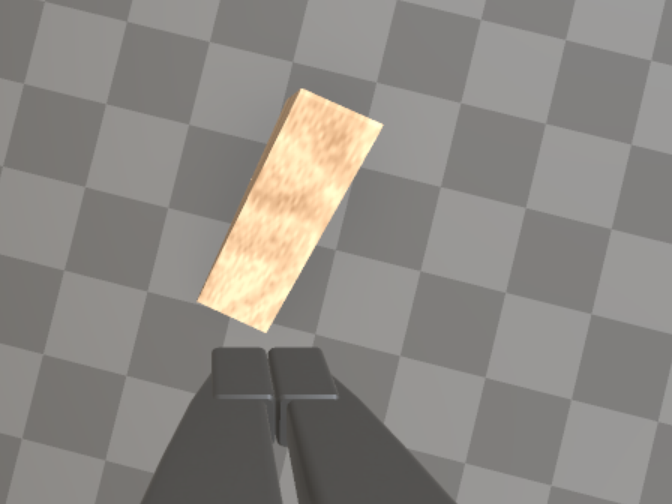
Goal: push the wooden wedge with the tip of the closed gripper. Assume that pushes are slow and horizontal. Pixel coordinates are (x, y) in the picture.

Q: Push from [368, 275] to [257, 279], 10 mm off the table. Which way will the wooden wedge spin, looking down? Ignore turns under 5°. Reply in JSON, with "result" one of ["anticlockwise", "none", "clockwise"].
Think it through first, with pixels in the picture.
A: In the picture, it goes mostly left.
The center of mass is at [293, 187].
The push's line passes below the center of mass.
Pushing left, below the center of mass, turns it clockwise.
Answer: {"result": "clockwise"}
